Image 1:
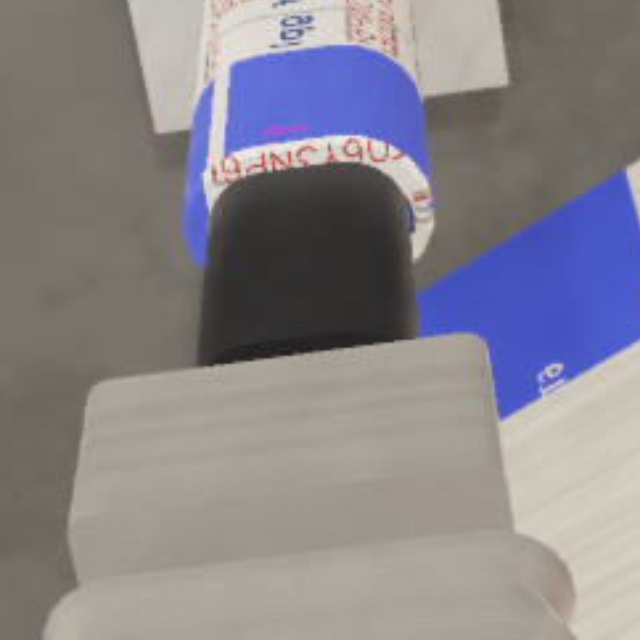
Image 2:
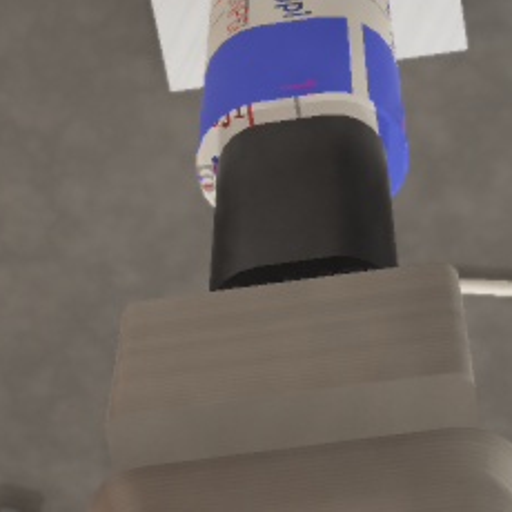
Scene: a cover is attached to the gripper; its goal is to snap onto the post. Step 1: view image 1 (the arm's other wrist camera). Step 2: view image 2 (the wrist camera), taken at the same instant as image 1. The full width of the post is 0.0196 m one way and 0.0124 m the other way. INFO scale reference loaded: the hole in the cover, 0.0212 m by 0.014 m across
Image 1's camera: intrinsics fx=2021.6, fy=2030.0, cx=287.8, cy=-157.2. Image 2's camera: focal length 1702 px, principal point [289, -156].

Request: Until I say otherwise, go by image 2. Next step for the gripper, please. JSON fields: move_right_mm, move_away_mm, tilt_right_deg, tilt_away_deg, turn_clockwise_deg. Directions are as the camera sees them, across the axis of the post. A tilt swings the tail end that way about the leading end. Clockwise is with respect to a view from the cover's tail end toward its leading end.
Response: {"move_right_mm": -0.1, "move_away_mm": -0.2, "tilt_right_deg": 0, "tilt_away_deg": 0, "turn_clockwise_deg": 0}
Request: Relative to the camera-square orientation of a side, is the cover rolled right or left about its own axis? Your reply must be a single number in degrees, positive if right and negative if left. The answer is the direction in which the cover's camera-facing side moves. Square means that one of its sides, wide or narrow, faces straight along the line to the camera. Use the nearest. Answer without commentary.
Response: -8.5
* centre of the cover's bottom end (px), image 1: [307, 480]
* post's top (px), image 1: [308, 398]
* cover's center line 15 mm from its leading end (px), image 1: [308, 617]
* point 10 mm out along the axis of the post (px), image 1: [308, 476]
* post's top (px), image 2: [304, 312]
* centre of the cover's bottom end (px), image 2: [306, 385]
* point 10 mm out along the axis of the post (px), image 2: [305, 378]
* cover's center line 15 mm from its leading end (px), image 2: [308, 500]
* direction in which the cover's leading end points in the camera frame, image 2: [0.00, -0.37, 0.93]
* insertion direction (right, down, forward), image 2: [0.00, -0.37, 0.93]
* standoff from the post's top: 10.7 mm
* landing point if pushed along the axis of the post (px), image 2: [305, 314]
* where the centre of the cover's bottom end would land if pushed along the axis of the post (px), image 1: [307, 396]
